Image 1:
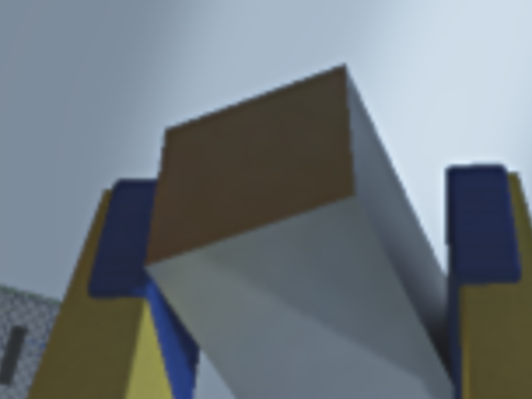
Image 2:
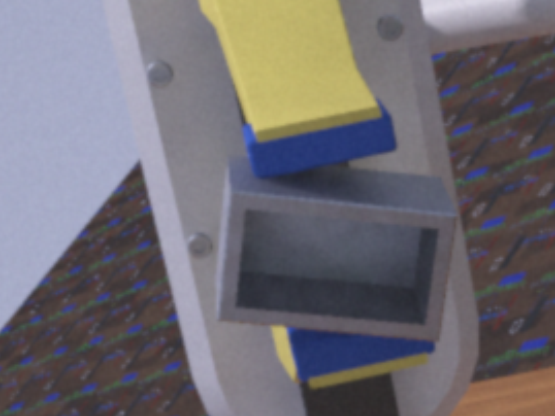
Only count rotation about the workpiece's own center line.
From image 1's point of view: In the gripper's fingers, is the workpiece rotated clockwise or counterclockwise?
counterclockwise

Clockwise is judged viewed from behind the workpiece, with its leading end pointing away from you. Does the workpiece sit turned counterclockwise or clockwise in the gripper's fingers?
counterclockwise

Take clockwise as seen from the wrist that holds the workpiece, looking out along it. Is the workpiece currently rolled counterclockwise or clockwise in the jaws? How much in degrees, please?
counterclockwise, 17.8°
